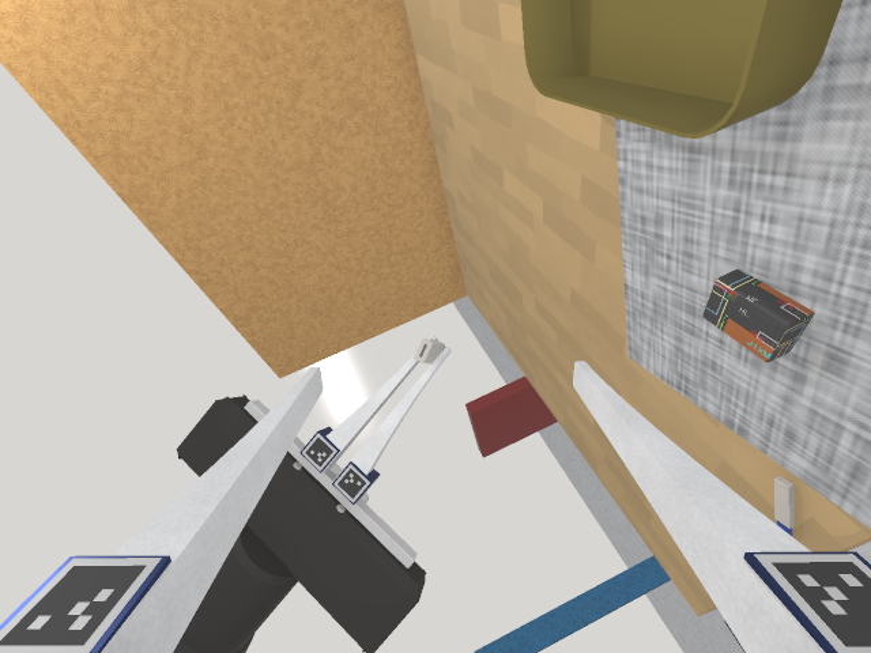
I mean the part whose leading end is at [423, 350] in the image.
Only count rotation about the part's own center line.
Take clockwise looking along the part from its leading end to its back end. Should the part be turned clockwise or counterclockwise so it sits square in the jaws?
Clockwise
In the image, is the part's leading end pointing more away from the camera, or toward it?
Toward
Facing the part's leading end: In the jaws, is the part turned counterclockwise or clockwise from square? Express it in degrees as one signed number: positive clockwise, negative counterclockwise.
-15
